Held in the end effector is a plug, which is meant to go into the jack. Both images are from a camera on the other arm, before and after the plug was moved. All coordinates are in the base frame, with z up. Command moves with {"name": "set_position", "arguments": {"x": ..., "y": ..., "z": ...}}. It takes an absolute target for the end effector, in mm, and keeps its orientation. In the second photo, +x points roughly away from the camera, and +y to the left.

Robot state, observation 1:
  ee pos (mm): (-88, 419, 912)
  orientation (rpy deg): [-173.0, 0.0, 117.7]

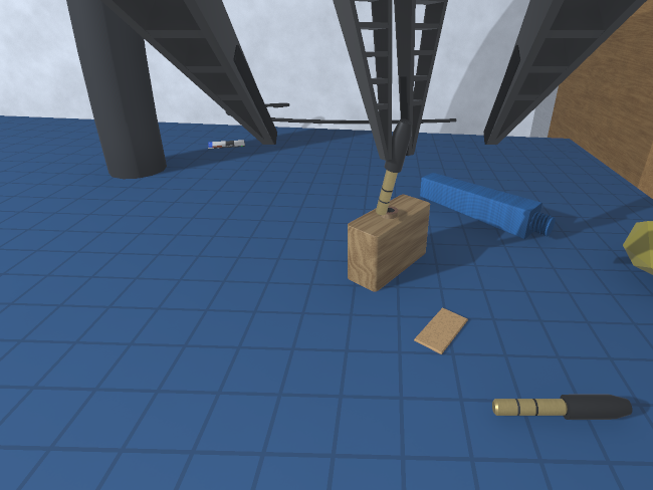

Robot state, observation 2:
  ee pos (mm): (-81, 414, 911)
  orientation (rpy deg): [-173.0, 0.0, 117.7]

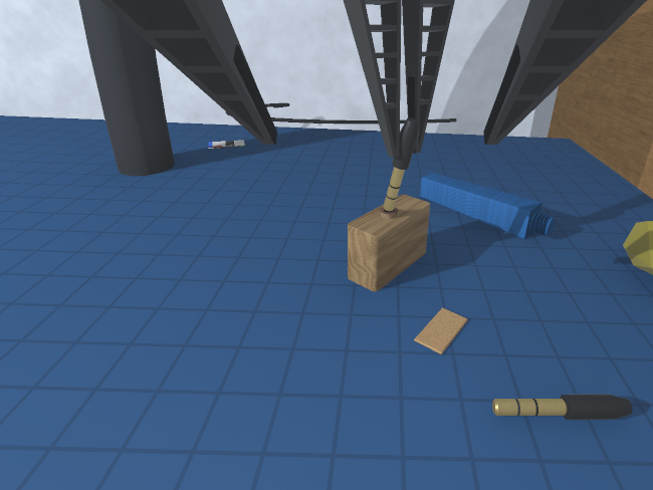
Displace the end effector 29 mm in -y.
{"name": "set_position", "arguments": {"x": -81, "y": 385, "z": 911}}
